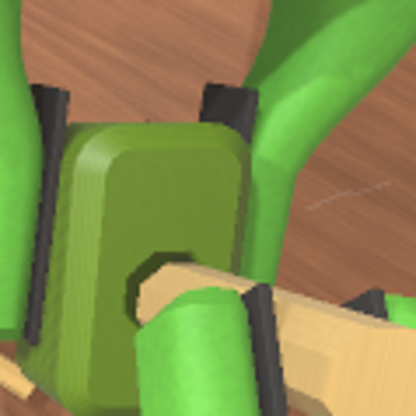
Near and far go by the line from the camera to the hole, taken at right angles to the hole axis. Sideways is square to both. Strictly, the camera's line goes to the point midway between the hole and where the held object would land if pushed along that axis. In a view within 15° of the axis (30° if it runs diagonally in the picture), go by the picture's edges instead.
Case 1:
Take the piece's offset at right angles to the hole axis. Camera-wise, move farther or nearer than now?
Nearer
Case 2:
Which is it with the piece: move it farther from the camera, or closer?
Move it closer to the camera, 1.0 mm.
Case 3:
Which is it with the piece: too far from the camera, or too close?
Too far from the camera, 1.0 mm.
